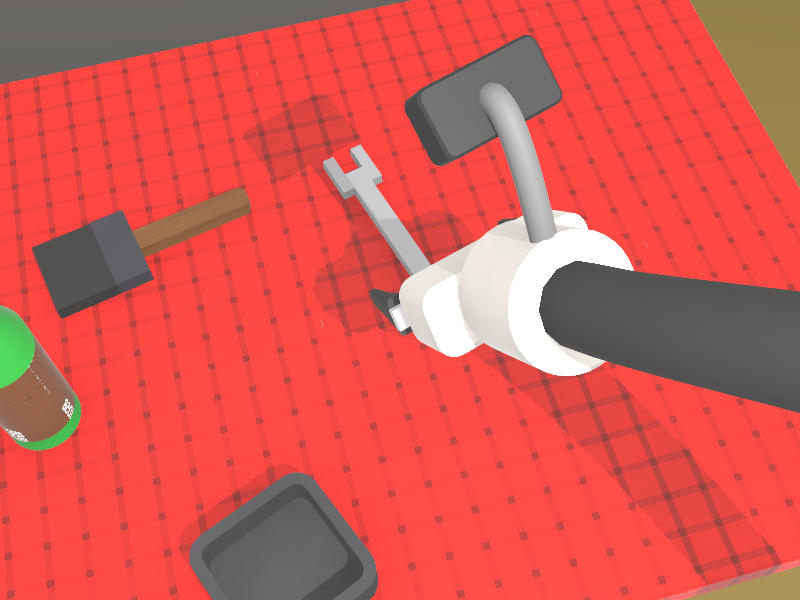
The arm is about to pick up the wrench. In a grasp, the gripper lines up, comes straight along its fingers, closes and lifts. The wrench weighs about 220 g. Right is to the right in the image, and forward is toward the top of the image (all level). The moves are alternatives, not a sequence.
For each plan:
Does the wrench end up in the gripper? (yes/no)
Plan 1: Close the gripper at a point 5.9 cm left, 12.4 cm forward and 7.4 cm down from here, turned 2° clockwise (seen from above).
yes
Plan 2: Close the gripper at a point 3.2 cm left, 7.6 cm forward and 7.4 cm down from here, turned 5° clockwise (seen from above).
yes
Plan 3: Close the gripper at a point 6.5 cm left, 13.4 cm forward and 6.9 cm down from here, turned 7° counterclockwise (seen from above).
no
